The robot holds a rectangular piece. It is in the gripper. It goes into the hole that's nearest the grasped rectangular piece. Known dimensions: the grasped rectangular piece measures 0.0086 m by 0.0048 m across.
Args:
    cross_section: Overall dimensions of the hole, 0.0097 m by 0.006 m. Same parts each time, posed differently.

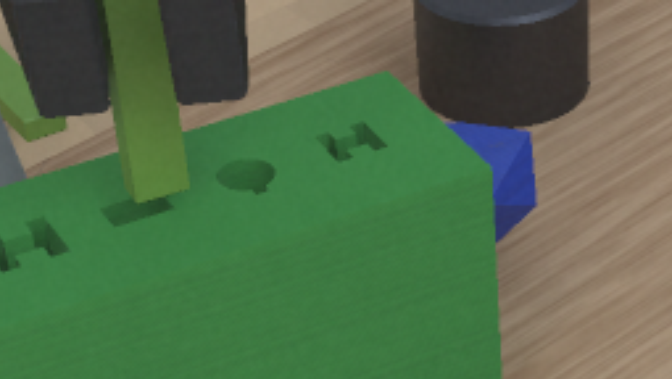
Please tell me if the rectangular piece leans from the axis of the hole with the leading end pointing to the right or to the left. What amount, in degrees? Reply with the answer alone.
Left, 1°
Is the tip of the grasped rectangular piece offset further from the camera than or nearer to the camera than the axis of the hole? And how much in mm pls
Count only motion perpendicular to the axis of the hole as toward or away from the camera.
Further, 0.9 mm

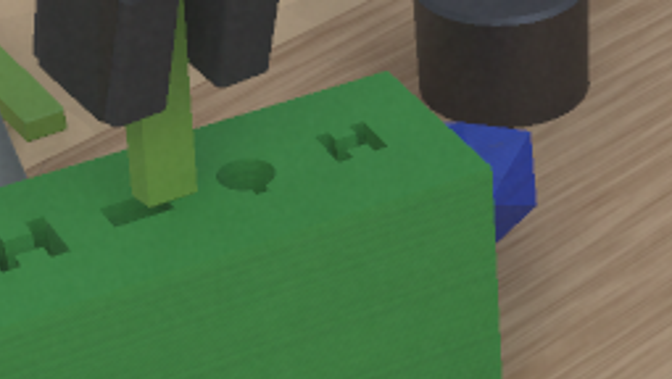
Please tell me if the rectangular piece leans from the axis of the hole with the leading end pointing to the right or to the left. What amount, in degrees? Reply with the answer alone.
Left, 4°
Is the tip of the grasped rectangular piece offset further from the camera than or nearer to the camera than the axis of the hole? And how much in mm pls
Further, 1.7 mm

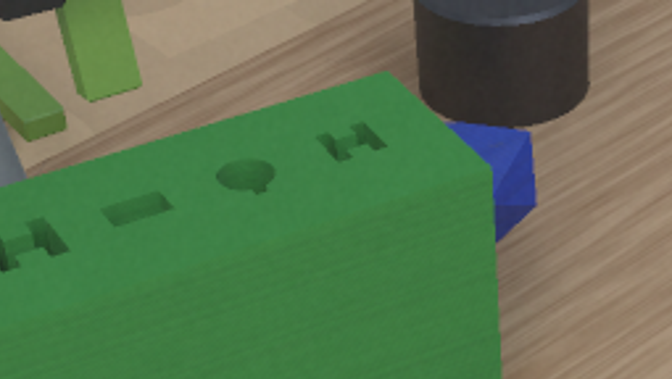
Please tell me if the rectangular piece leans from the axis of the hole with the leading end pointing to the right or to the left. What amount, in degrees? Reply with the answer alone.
Right, 4°
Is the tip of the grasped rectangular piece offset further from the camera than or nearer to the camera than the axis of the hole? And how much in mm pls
Further, 2.7 mm

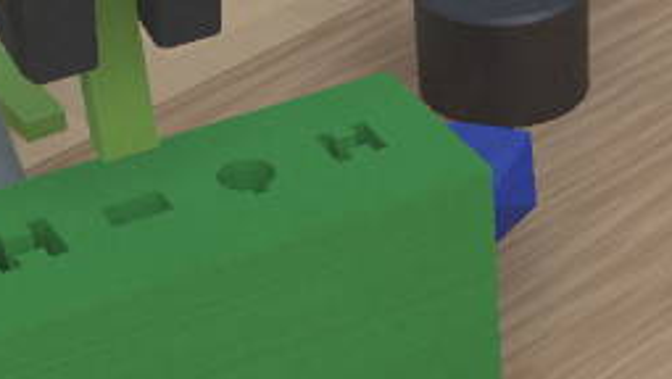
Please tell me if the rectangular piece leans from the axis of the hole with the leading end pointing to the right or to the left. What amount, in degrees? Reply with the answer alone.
0°
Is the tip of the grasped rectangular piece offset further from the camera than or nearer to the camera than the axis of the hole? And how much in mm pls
0.0 mm

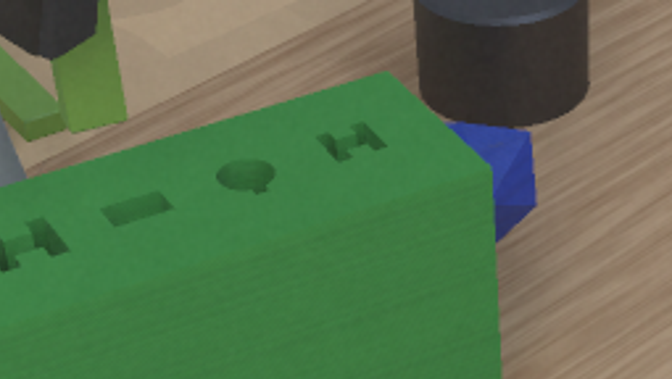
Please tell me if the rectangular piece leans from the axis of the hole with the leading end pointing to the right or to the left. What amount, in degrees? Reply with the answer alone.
0°
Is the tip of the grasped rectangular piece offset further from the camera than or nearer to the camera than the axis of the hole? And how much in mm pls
Nearer, 1.0 mm

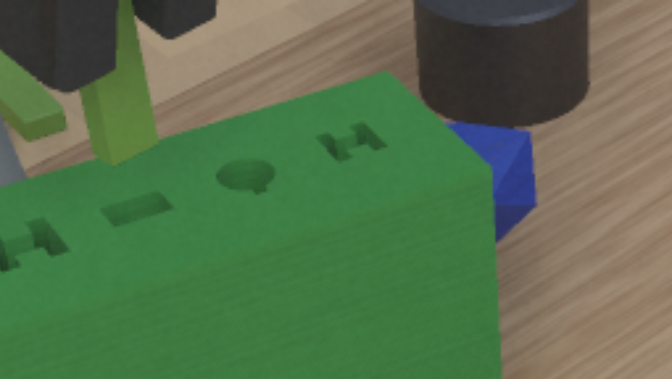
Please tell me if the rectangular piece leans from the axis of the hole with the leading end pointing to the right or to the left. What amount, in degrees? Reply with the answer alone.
Right, 1°
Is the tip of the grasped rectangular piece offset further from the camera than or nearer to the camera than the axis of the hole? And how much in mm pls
0.0 mm

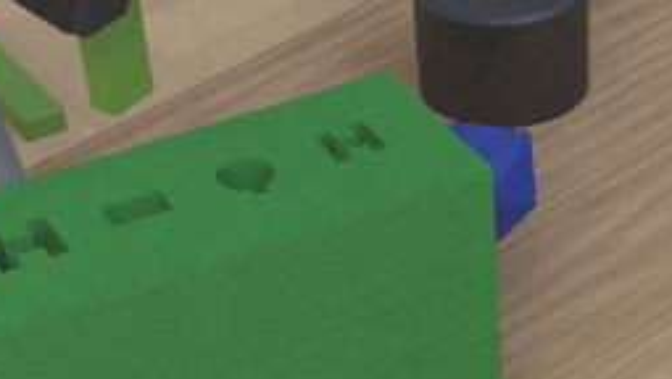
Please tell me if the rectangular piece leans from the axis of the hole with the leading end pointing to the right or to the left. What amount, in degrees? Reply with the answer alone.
0°
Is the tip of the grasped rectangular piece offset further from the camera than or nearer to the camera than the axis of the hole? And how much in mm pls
Further, 2.0 mm

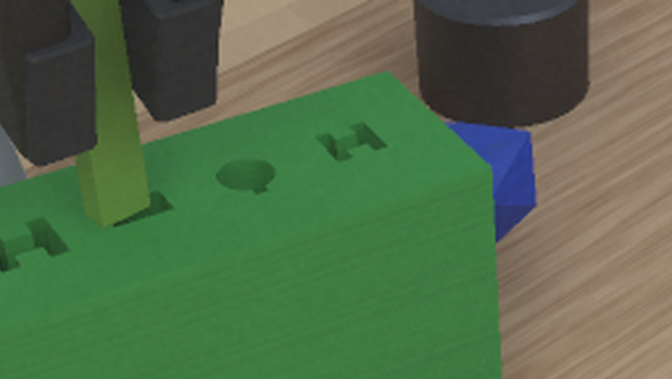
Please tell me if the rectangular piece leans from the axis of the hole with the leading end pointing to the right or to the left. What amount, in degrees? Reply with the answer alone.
Left, 1°
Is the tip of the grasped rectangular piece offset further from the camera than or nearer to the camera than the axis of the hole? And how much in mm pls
Nearer, 0.9 mm
